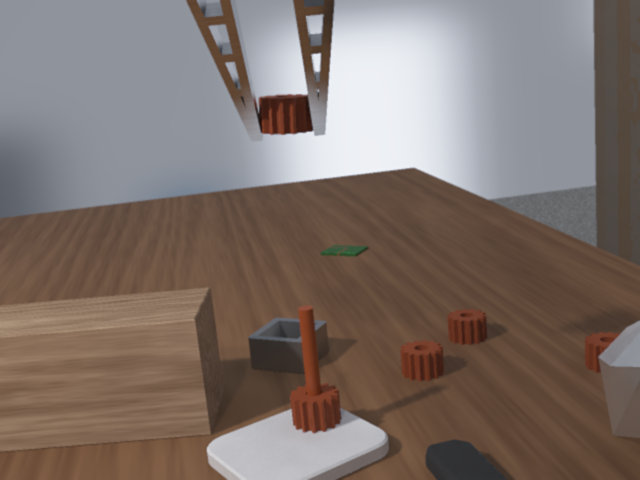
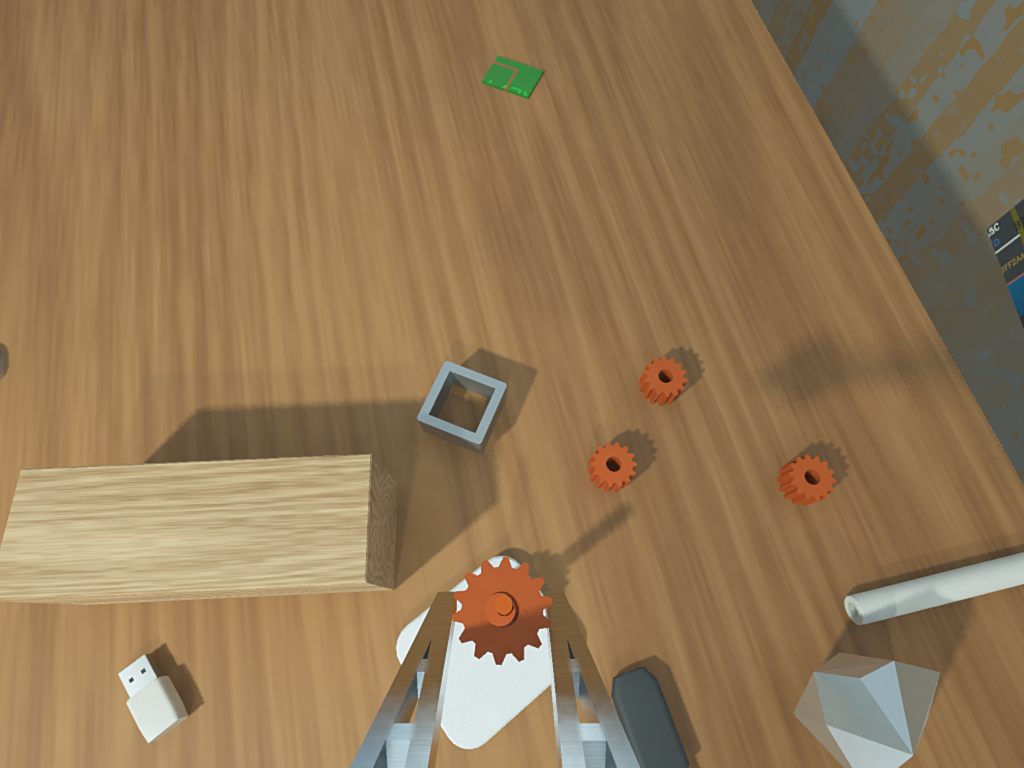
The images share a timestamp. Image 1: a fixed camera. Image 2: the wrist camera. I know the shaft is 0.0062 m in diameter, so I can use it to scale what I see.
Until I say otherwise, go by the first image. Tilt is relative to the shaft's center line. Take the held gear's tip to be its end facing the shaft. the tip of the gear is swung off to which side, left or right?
left
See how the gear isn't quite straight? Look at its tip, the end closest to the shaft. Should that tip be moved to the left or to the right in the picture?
Right
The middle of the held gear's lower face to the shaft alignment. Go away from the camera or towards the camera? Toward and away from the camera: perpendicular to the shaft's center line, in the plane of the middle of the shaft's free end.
away
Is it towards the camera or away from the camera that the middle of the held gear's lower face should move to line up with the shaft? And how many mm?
away, 2.7 mm
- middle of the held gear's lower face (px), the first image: [287, 131]
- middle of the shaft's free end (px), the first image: [305, 308]
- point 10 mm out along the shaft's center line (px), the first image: [303, 285]
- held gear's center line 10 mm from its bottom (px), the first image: [285, 105]
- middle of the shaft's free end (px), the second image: [503, 604]
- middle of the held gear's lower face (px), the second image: [499, 609]
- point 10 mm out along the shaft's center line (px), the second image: [502, 603]
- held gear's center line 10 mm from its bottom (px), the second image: [501, 609]
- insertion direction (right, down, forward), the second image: [0.00, 0.37, 0.93]
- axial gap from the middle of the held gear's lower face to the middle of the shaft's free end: 73.6 mm
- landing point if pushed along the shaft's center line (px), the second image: [504, 613]
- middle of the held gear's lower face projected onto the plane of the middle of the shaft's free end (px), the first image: [305, 310]
